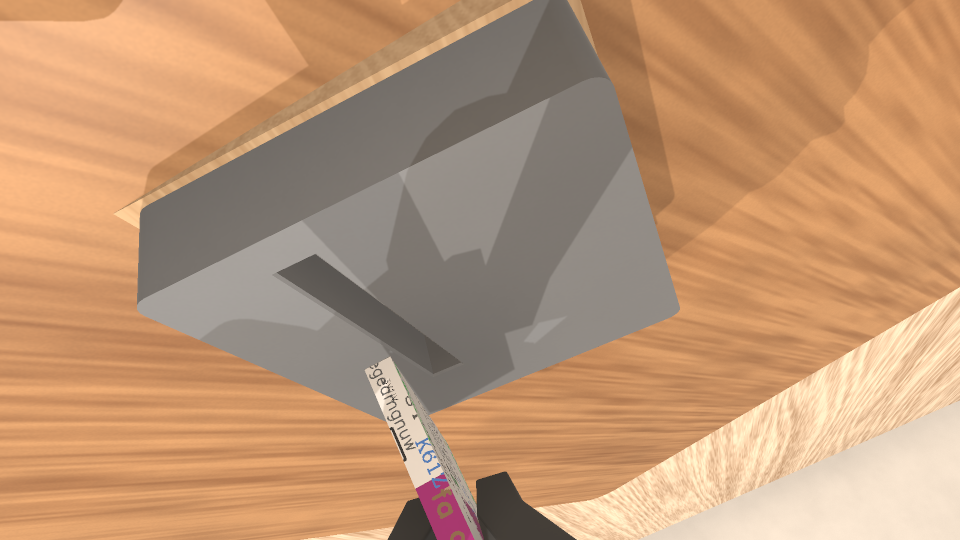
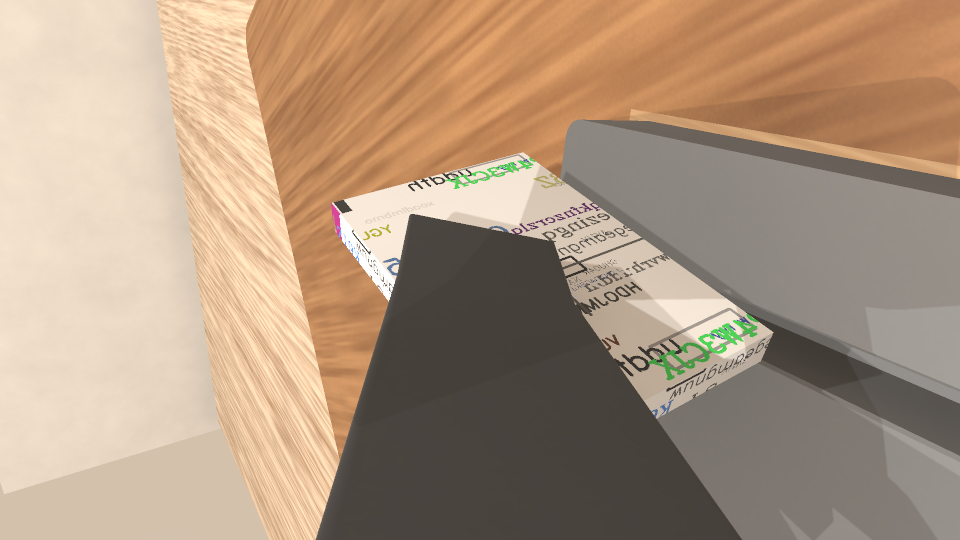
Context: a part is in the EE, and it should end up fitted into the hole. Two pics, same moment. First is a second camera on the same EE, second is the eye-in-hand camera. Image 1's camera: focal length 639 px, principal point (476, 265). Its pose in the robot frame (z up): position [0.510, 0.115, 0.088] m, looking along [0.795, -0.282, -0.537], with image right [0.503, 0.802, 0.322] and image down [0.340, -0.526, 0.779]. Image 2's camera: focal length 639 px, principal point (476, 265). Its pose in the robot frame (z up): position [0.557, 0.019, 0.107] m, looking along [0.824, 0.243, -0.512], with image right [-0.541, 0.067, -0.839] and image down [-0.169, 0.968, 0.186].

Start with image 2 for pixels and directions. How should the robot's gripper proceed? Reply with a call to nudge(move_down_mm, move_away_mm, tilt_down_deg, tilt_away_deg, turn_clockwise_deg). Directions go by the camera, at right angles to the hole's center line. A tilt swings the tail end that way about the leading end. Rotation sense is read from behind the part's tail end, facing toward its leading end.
nudge(21.2, -18.2, -10, -7, -14)
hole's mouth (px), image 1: (386, 328)
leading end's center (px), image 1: (412, 412)
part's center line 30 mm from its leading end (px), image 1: (467, 533)
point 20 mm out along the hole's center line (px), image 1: (405, 420)
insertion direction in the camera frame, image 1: [-0.25, -0.82, 0.52]
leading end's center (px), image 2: (623, 239)
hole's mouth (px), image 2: (780, 344)
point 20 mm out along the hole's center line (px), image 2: (692, 371)
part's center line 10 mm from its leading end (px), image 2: (577, 256)
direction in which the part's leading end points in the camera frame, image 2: [0.85, -0.29, 0.44]
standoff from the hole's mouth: 8 mm
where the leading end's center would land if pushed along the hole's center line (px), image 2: (657, 235)
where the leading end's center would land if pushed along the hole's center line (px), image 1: (405, 379)
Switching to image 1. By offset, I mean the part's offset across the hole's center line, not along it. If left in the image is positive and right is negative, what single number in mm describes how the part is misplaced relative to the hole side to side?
-2 mm
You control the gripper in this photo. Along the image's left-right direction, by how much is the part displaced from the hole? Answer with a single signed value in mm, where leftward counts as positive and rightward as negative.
-2 mm
